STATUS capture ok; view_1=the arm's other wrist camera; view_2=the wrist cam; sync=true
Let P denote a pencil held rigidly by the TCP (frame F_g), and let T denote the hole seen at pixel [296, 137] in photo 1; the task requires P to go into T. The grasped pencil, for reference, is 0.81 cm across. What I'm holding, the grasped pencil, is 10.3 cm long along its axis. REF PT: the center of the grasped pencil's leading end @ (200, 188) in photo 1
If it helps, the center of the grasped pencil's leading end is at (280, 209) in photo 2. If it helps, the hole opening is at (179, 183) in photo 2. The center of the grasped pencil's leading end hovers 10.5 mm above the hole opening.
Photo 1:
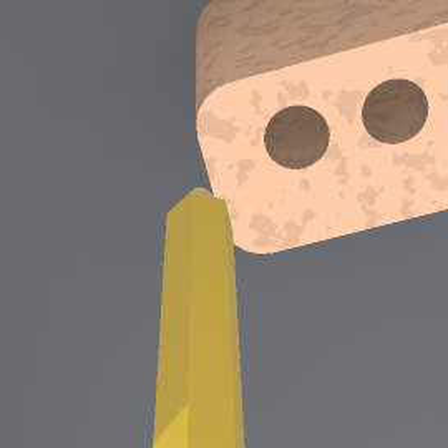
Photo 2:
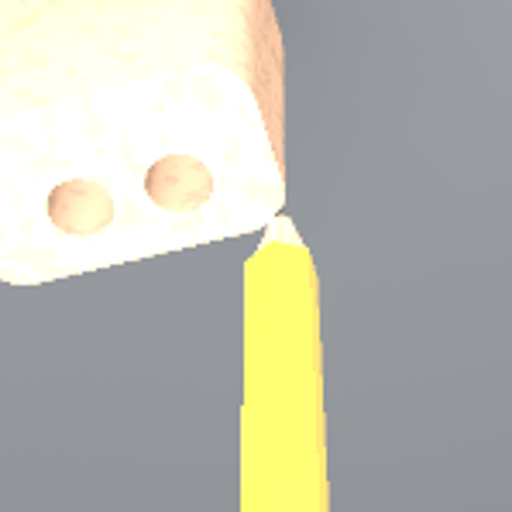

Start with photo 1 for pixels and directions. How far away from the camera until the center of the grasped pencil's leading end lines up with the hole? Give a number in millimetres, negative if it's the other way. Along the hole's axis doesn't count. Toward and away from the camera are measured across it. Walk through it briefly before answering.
Photo 1: leading end at (200, 188), hole at (296, 137)
Photo 2: leading end at (280, 209), hole at (179, 183)
Let g be the gap along the axis, d the offset away from photo 1's camera, and s the offset to the right in photo 1
s ≈ -12.8 mm
In photo 1 it looks 3.7 mm out along the axis: 0.35 g + 0.93 d + 0.1 s = 3.7
In photo 2 it looks 1.8 mm out along the axis: 0.53 g - 0.82 d + 0.21 s = 1.8
Solving: g = 10.6 mm, d = 1.4 mm
So: -1.4
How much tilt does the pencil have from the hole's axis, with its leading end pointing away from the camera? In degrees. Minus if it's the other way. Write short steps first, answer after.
If it were straight, the pencil would be seen about 22° from end-on
It's seen about 20° from end-on
Its back end leans 22 - 20 = 2° towards the camera, so its leading end points away from the camera
So: 2
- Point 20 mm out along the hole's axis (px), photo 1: (307, 197)
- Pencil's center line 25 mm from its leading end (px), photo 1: (199, 269)
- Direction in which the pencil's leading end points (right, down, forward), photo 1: [0.01, -0.54, 0.84]
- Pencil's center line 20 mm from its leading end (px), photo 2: (282, 318)
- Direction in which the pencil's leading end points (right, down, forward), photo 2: [-0.03, -0.54, 0.84]
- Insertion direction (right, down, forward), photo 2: [-0.02, -0.52, 0.86]
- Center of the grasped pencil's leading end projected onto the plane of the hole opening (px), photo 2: (280, 163)
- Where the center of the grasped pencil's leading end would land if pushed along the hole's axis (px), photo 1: (199, 158)
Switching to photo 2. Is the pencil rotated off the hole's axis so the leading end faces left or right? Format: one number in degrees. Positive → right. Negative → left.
0
